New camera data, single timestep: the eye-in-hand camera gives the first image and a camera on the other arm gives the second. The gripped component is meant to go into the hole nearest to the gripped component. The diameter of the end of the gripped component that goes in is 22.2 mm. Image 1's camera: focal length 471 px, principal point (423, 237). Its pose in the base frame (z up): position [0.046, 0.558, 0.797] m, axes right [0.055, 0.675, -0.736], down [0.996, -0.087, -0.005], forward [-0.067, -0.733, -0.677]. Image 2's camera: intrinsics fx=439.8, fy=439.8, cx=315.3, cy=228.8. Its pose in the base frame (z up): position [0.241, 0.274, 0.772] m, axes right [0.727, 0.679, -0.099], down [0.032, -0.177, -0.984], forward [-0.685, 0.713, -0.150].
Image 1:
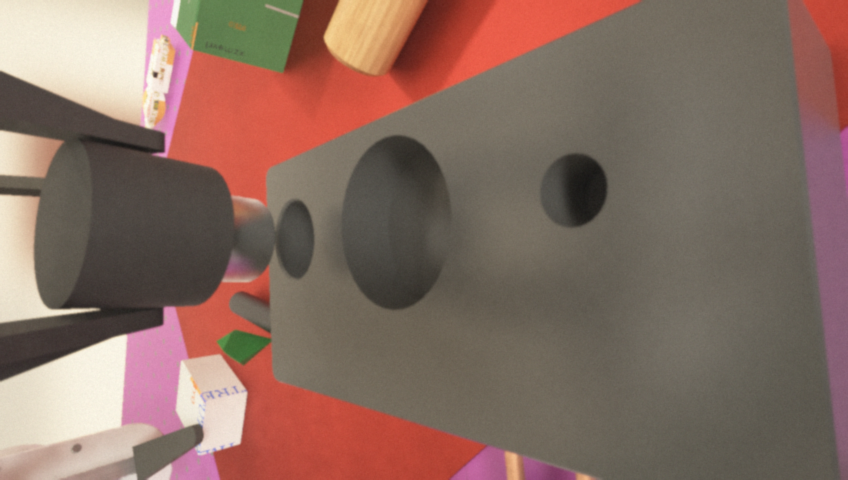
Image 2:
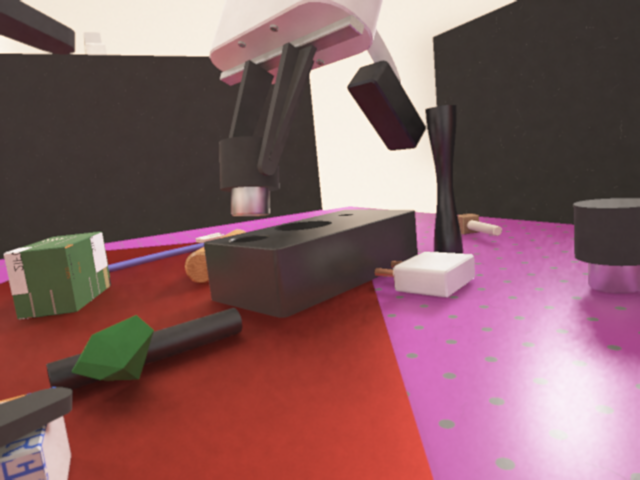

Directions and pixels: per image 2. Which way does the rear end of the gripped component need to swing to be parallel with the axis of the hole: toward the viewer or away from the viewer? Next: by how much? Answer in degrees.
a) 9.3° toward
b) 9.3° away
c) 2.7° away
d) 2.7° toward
a
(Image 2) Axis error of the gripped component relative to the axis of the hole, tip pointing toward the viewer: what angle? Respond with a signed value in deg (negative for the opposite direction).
9.3
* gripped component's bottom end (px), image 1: (251, 240)
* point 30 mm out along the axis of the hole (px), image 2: (243, 187)
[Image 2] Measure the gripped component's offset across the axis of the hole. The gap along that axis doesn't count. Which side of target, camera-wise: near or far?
Far.
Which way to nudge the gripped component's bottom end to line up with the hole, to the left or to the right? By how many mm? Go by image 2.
2 mm left
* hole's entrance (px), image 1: (293, 239)
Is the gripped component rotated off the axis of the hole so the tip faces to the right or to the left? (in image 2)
left
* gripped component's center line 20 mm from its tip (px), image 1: (175, 233)
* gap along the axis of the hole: 14 mm
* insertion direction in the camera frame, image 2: [0.10, 0.98, 0.15]
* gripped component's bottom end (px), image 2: (250, 215)
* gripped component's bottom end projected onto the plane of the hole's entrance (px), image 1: (298, 240)
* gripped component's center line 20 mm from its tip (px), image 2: (249, 181)
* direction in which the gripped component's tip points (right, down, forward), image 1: [0.61, 0.09, 0.79]
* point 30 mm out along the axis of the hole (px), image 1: (182, 239)
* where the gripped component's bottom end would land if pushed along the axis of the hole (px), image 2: (253, 237)
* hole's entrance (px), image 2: (249, 238)
